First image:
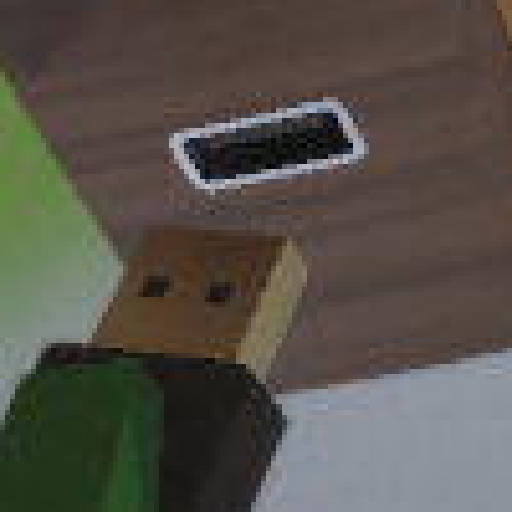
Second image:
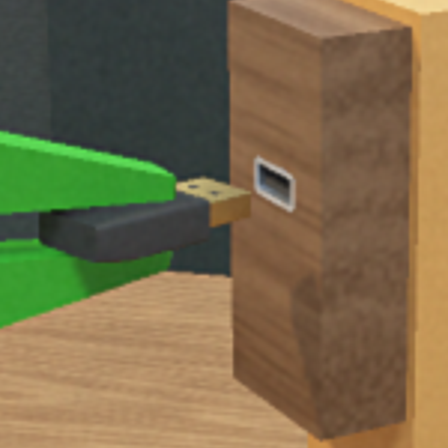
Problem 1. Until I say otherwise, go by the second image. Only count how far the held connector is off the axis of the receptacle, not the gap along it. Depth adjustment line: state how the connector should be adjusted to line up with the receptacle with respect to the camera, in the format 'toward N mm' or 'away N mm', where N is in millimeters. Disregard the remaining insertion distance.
away 2.0 mm
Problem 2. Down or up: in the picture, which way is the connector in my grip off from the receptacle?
down
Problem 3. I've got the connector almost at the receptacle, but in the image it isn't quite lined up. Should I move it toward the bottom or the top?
top
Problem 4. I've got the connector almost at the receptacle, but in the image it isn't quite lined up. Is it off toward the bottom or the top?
bottom
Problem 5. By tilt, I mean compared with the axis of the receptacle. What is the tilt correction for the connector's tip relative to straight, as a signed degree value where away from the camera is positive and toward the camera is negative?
-18°
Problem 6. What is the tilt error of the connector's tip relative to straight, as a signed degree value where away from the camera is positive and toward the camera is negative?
+18°
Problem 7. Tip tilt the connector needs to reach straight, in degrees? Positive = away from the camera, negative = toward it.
-18°
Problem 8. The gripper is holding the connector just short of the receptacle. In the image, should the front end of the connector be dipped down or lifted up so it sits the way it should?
down
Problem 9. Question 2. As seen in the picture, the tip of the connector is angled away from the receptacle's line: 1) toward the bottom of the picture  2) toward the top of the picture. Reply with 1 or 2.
2
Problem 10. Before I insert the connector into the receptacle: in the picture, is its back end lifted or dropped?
Dropped
